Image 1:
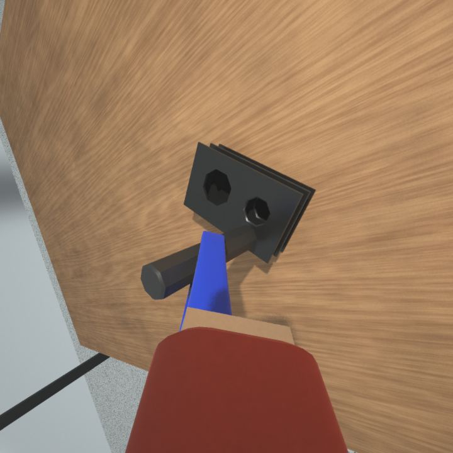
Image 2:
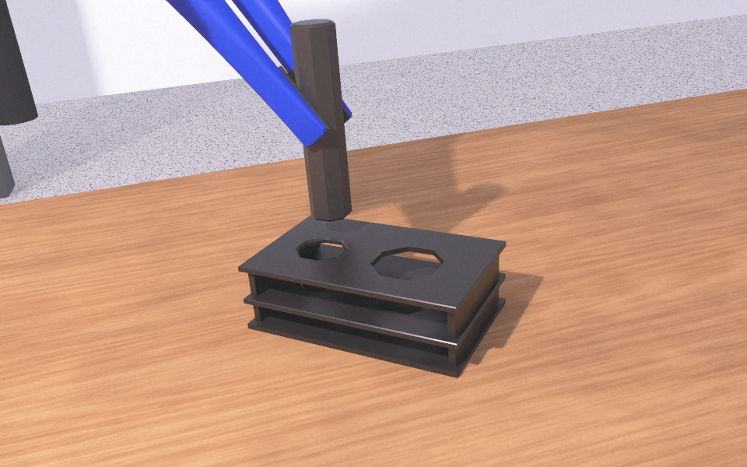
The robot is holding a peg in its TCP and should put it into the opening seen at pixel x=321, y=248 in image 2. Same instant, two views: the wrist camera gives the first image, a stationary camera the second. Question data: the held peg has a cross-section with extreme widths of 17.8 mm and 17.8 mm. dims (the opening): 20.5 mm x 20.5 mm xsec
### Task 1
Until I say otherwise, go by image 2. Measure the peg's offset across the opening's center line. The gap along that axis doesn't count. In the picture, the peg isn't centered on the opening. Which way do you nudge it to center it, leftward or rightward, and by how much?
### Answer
Leftward, 6.2 mm
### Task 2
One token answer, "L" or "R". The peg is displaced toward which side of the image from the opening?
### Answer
R
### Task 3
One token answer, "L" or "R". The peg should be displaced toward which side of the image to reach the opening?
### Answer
L
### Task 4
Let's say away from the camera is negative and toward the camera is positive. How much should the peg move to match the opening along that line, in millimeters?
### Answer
+17.5 mm
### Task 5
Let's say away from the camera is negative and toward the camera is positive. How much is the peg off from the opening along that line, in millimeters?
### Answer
-17.5 mm
